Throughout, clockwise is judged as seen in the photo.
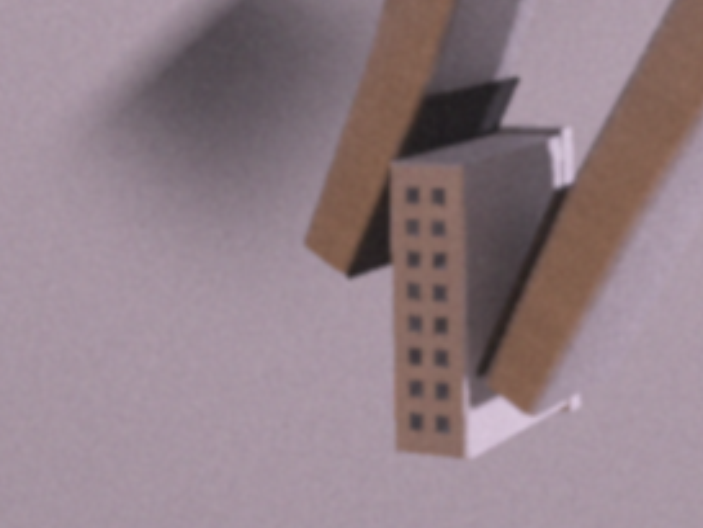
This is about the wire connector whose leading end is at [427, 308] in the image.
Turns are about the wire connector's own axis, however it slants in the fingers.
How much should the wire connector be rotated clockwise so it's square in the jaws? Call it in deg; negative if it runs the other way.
29

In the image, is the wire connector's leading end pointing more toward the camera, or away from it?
Toward

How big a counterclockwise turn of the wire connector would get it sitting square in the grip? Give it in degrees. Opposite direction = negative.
-29
